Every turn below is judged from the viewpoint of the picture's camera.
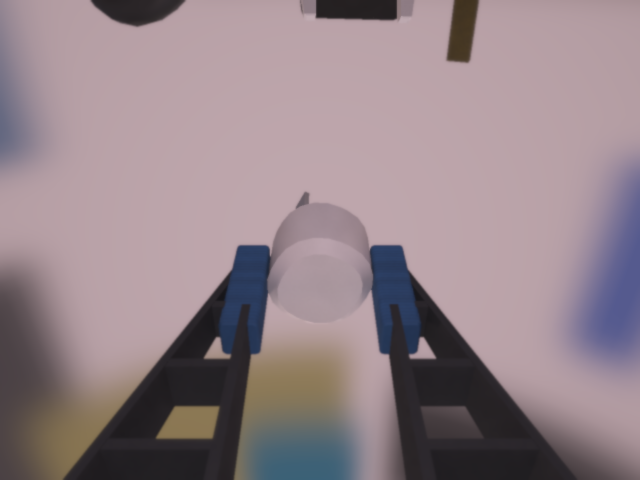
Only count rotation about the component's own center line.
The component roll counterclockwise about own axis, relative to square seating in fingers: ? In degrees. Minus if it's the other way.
-28
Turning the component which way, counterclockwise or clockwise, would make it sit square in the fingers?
counterclockwise
